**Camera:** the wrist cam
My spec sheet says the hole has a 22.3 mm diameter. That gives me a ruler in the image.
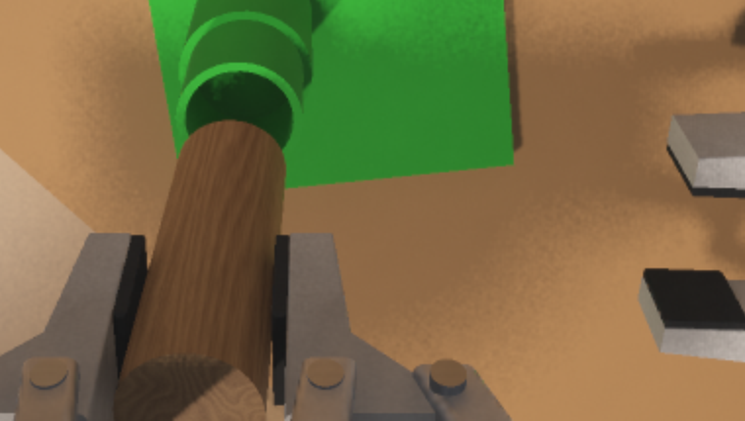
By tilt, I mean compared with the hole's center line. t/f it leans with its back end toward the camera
false
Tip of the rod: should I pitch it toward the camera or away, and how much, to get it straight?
Away, 2°
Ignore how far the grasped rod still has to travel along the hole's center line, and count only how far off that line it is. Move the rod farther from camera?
Yes
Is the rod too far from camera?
No
